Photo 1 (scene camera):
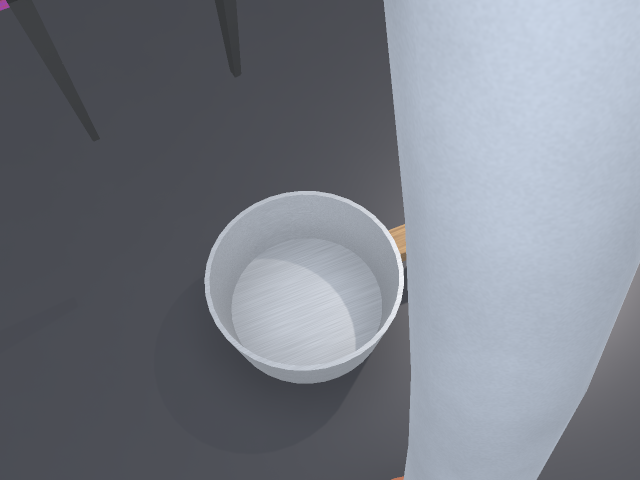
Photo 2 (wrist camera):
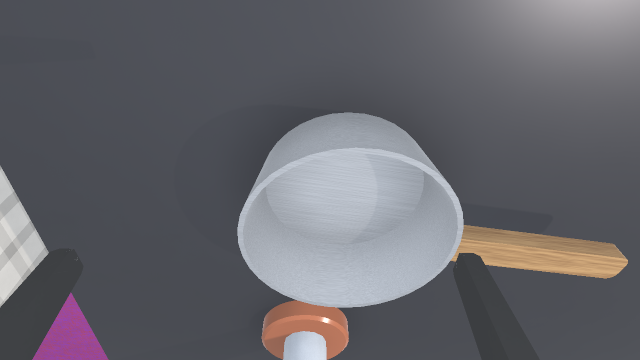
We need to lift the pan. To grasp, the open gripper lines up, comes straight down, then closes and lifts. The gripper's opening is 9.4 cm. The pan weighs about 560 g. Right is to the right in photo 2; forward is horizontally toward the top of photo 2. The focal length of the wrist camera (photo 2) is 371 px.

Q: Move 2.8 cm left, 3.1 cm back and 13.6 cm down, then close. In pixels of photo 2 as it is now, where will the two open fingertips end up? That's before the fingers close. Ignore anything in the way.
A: (169, 114) and (329, 117)

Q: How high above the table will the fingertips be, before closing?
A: 2.5 cm

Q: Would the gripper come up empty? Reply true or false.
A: true

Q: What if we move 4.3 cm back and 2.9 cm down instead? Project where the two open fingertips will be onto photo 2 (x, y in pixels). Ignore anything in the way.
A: (162, 275) and (408, 277)

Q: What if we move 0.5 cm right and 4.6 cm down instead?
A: (160, 155) and (430, 159)

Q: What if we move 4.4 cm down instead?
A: (144, 157) and (417, 162)

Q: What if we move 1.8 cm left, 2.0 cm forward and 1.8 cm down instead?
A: (14, 149) and (384, 155)

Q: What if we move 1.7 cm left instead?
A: (11, 258) and (390, 262)

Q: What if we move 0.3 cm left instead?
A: (66, 258) and (442, 262)
